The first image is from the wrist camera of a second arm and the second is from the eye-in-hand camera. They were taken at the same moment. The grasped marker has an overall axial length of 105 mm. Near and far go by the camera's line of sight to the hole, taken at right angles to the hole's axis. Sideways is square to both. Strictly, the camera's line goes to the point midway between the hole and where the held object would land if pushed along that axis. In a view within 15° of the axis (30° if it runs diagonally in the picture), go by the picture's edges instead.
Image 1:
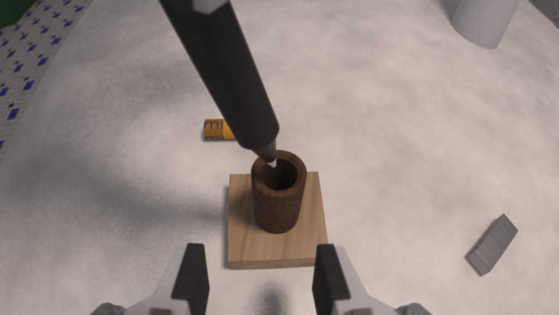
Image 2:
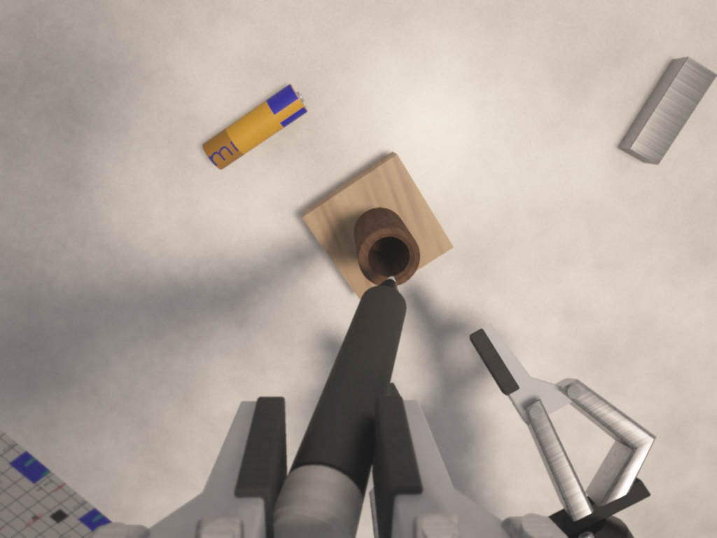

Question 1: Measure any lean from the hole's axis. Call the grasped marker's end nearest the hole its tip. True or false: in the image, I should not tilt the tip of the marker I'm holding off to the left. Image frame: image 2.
False

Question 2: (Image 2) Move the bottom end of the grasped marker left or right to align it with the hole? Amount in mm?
Right, 1.7 mm

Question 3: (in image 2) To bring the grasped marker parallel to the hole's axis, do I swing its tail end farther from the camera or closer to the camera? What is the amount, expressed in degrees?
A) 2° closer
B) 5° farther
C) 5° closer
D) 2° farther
A

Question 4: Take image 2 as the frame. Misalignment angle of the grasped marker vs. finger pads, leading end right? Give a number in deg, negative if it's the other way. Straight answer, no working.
+14

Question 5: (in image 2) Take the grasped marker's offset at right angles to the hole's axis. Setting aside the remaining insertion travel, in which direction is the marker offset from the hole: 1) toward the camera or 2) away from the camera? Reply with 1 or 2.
2

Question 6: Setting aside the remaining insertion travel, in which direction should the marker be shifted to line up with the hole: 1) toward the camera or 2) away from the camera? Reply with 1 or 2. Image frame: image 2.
1
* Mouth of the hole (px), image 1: (279, 172)
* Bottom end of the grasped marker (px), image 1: (273, 165)
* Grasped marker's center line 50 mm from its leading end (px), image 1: (227, 68)
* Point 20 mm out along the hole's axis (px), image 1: (280, 143)
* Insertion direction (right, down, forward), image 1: [-0.03, 0.57, 0.82]
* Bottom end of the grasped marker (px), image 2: (392, 278)
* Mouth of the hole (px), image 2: (389, 258)
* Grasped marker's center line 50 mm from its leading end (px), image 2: (367, 356)
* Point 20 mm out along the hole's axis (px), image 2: (395, 274)
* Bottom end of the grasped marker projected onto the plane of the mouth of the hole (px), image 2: (388, 269)
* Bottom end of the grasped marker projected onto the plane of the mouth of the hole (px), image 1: (273, 179)

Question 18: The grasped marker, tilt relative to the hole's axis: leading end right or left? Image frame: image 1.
Right

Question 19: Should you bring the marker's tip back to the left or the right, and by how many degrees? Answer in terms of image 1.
The left, 16°

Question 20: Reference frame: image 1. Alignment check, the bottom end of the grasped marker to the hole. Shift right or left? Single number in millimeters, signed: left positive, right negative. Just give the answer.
-2.2

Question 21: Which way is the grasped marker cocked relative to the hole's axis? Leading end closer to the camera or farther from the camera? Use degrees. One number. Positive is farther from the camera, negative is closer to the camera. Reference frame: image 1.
0
